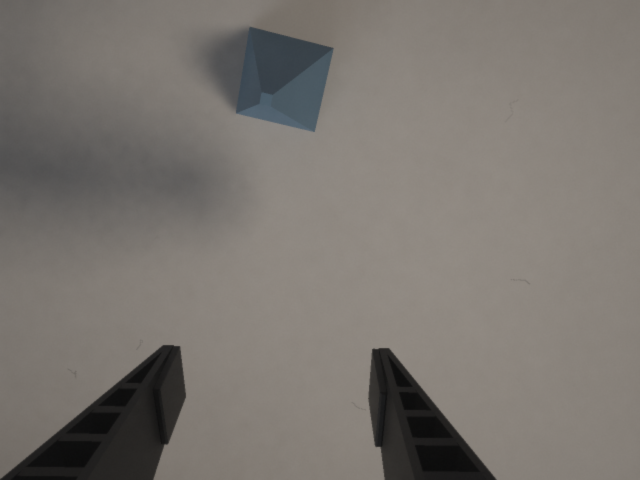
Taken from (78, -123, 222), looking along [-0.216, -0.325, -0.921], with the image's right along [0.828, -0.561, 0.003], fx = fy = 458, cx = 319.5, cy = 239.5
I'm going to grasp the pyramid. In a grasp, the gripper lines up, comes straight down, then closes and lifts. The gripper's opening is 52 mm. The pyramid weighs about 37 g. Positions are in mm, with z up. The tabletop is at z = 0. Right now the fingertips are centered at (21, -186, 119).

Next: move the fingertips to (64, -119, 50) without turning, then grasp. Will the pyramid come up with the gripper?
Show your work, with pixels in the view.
Open fingertips: (204, 59) and (352, 62)
Their height above the table: 50 mm
Way in: clear.
The fingers overlap it by 26 mm from their tips.
Width at the pads: 16 mm
Once gripped, the pads press on it about 15° from head-on.
Weight: about 37 g
Center of mass: (280, 85), 5 mm horizontally from the middle of where it's gripped
The pads can hold that.
Answer: Yes.

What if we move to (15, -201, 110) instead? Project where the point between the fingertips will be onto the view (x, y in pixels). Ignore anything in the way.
(291, 395)

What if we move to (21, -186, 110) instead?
(279, 352)
